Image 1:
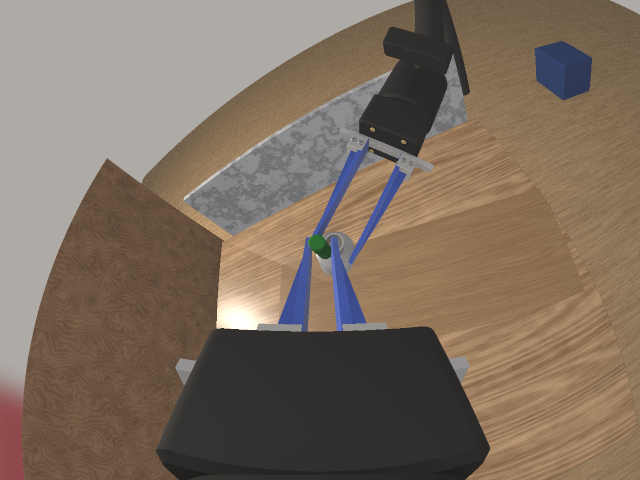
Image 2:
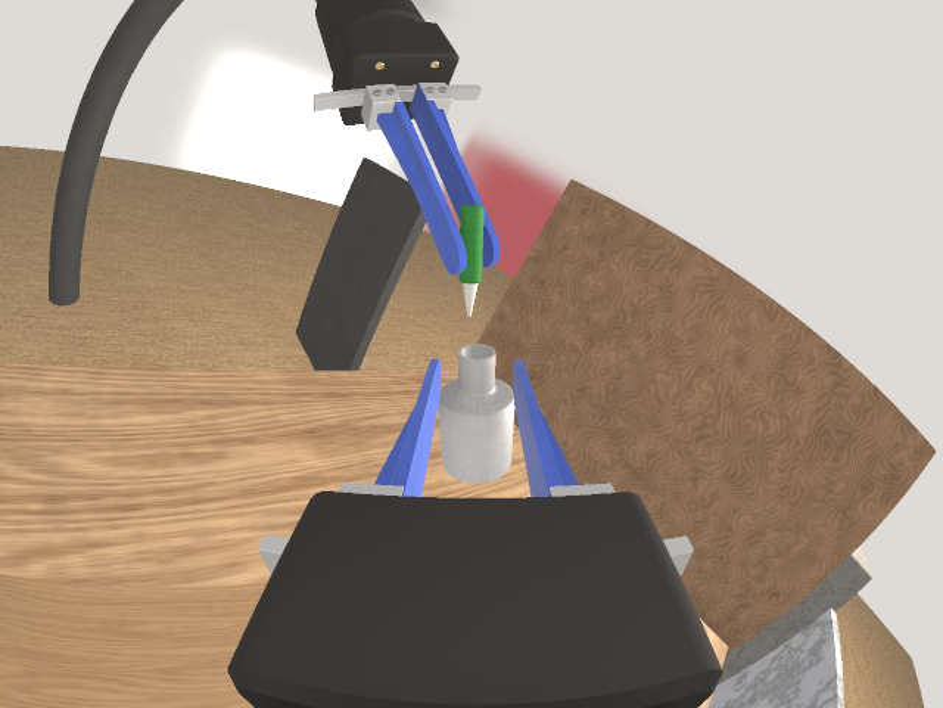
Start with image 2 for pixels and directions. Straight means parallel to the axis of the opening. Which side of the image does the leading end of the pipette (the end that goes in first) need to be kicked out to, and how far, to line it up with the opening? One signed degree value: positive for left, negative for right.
-2°
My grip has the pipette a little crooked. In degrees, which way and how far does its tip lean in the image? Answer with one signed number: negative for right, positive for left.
2°
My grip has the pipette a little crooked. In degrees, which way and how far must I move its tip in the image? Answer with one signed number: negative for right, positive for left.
-2°
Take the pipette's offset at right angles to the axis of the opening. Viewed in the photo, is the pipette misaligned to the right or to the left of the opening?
Left
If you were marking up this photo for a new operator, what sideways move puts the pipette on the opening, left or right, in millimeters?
Right, 3.7 mm
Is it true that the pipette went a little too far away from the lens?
Yes
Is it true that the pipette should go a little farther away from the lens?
No
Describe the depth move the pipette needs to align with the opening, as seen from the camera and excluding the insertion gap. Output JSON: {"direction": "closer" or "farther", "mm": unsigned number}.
{"direction": "closer", "mm": 15.6}
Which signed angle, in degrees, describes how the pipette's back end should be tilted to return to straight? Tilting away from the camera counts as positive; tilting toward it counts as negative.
-7°
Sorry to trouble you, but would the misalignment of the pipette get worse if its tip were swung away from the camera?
No
